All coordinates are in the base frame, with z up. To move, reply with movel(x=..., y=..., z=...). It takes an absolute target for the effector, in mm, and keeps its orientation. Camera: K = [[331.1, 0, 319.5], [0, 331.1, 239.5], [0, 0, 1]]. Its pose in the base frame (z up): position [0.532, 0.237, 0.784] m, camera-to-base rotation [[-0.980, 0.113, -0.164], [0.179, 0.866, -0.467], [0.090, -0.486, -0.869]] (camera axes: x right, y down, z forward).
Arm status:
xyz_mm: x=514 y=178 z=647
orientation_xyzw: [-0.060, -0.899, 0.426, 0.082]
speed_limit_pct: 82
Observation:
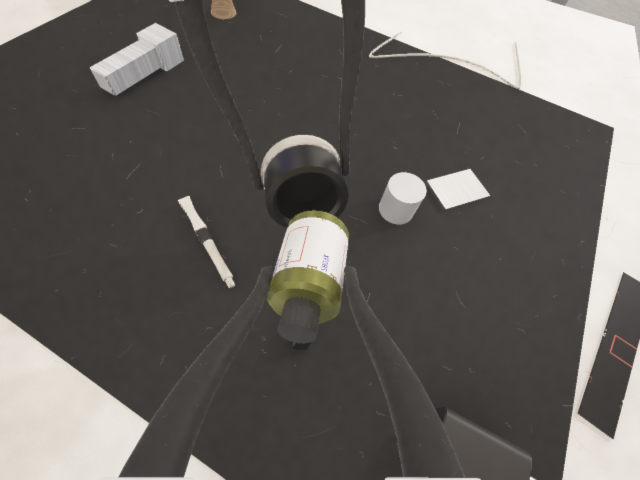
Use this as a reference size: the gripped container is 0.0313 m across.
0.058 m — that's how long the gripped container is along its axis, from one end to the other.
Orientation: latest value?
[-0.060, -0.899, 0.426, 0.082]
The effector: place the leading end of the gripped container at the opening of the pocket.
movel(x=515, y=153, z=639)
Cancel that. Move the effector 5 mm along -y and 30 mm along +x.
movel(x=544, y=173, z=647)
